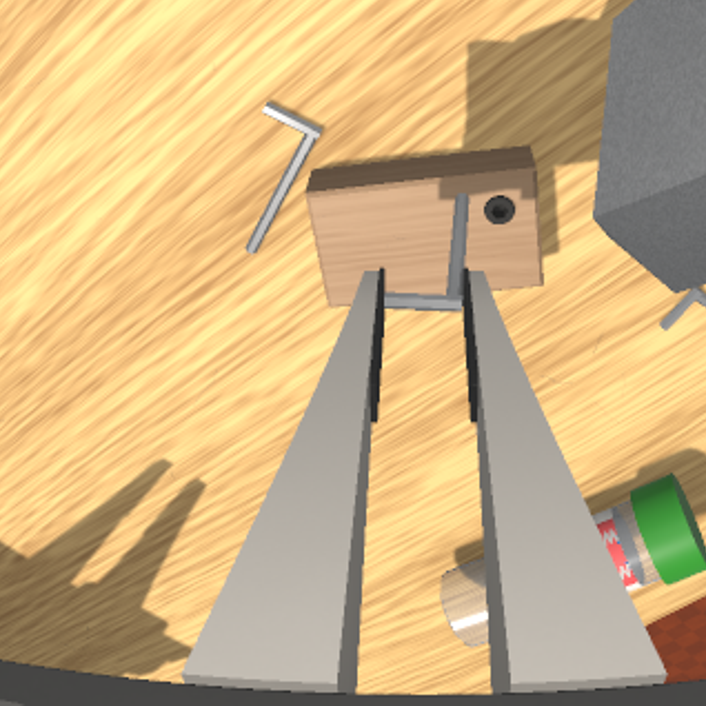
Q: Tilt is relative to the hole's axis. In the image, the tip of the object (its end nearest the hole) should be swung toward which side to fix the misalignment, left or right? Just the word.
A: left

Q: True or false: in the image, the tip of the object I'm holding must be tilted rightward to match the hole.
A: False

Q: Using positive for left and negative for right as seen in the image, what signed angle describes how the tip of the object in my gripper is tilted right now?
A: -5°

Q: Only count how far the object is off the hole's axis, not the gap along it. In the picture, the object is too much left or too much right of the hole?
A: Too much left

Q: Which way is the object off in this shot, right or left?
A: It's off to the left.

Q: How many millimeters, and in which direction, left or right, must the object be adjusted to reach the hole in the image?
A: 8 mm, right

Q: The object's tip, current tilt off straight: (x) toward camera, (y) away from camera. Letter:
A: x

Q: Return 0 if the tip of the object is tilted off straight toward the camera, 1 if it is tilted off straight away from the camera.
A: 0

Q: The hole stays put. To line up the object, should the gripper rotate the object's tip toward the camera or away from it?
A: Rotate the tip 6° away from the camera.

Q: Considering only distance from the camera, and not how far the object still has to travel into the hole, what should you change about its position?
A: Move it farther from the camera

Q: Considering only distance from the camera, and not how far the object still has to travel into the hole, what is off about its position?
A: It is too close to the camera

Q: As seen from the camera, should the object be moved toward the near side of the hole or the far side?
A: far
